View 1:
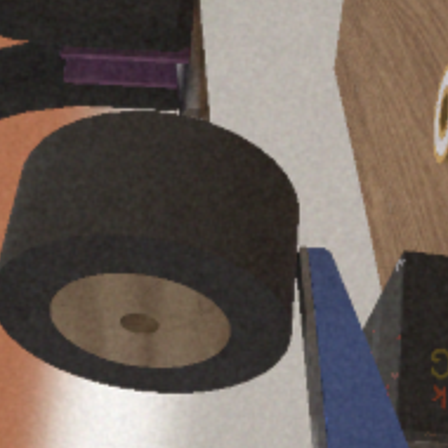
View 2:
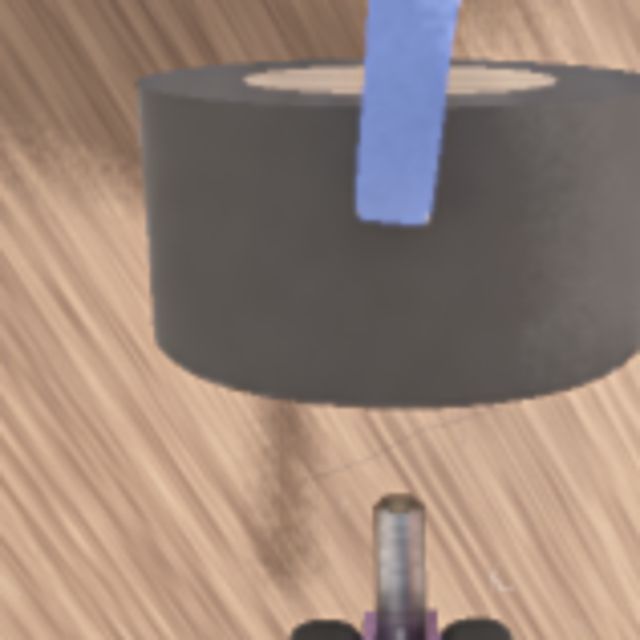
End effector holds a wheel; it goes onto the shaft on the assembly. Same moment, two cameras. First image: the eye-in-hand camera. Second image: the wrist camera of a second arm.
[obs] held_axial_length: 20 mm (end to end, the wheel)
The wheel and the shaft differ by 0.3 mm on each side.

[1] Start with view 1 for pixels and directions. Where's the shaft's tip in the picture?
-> (195, 123)

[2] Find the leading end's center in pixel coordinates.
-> (159, 202)

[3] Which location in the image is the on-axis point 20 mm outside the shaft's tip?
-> (202, 231)

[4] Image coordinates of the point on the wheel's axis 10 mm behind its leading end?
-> (149, 261)

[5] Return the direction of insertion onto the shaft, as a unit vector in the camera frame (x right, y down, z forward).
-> [-0.02, -0.84, 0.55]

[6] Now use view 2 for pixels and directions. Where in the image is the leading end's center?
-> (399, 335)

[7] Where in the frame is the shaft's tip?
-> (399, 496)

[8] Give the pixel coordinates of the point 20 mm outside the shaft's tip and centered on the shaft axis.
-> (397, 264)

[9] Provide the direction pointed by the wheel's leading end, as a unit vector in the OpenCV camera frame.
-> [0.00, 0.92, 0.39]

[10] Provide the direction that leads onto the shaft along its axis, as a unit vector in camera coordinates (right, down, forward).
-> [0.01, 0.97, 0.24]

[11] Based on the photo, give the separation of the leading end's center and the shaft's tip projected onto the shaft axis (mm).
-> 14.7

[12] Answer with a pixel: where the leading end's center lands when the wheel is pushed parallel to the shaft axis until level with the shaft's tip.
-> (400, 512)

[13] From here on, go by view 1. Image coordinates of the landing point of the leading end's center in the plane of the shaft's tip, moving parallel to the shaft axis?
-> (156, 124)

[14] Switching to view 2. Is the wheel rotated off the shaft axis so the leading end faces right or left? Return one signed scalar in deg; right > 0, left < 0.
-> -1
